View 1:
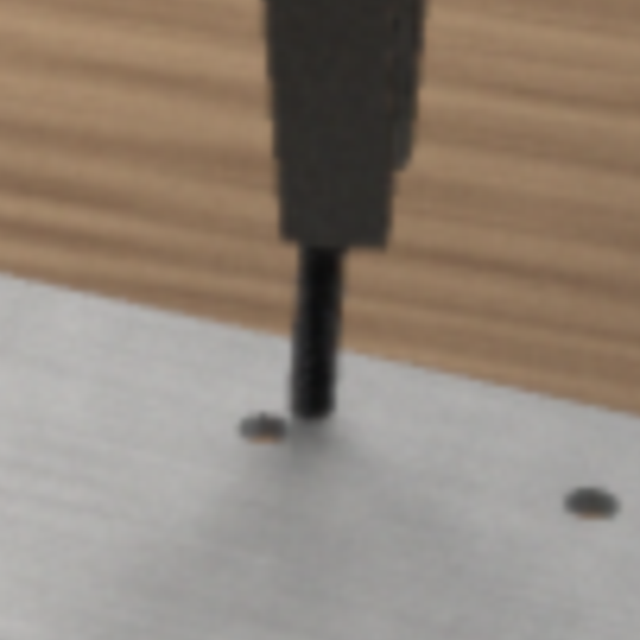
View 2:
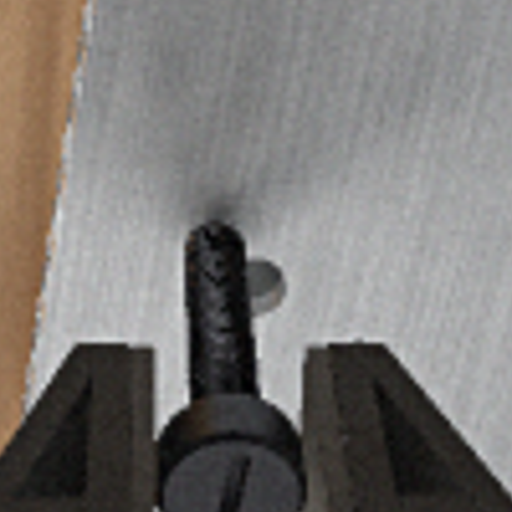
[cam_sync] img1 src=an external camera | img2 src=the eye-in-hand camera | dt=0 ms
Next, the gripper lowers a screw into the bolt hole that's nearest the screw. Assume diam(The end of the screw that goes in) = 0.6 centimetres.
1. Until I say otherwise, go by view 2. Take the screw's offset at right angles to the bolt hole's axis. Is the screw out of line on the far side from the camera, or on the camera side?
On the camera side, 5 mm.
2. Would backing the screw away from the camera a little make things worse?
No
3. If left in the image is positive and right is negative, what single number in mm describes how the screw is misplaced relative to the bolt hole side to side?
+3 mm
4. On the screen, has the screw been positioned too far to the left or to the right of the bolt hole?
It has been positioned too far to the left.
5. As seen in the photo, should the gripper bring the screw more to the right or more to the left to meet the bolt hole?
It should bring it more to the right.
